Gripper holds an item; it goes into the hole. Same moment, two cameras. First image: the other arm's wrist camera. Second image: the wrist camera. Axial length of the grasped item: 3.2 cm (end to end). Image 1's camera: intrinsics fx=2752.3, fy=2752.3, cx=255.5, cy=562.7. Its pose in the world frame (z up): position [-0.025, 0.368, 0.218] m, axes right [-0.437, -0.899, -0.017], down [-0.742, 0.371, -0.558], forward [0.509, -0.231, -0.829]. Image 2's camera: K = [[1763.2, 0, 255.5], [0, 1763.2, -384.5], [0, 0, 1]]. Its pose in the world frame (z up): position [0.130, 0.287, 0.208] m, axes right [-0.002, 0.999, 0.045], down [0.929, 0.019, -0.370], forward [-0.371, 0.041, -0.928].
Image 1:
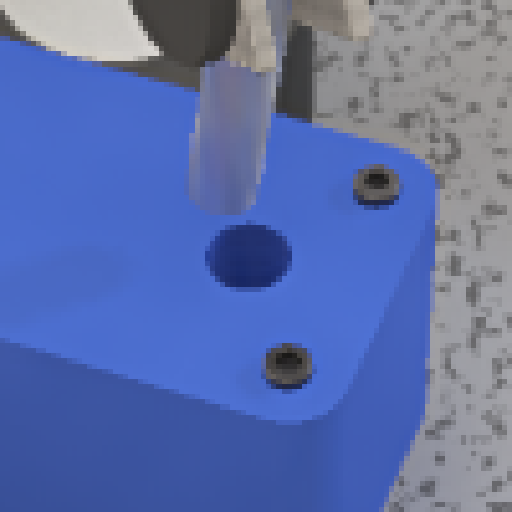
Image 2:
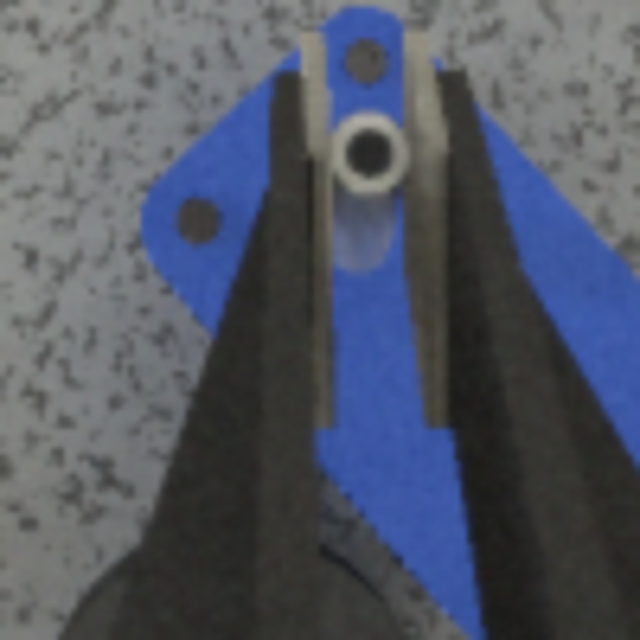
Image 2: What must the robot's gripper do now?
Swing the item's tail end 4 deg right and 9 deg down in the image, pivoting on its tip. Move the item 0.07 cm left and 0.34 cm up in the image. Then push it straight in.
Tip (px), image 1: (222, 186)
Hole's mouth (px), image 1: (248, 256)
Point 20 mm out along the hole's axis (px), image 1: (243, 98)
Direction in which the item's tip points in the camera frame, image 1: [-0.10, 0.47, 0.88]
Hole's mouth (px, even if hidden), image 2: (341, 202)
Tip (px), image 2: (356, 236)
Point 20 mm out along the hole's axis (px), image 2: (362, 187)
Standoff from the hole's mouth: 0.63 cm
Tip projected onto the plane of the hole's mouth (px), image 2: (350, 239)
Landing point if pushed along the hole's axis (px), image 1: (224, 233)
